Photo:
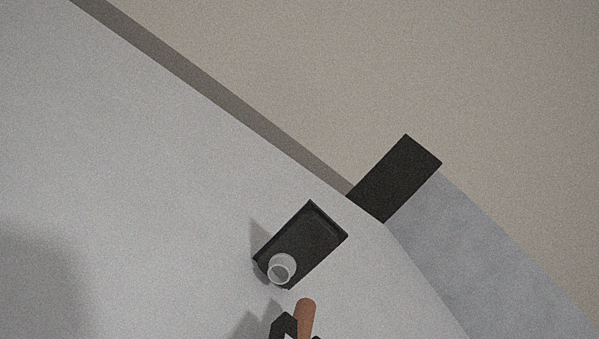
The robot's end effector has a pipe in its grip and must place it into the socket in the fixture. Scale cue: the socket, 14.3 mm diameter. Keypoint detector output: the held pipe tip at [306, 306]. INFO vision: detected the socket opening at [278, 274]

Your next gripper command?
Move the pipe 24.8 mm left and 4.0 mm closer to the camera. Then push it straight in.
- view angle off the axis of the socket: 30.2°
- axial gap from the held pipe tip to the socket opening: 22.9 mm
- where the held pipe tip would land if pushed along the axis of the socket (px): [309, 289]
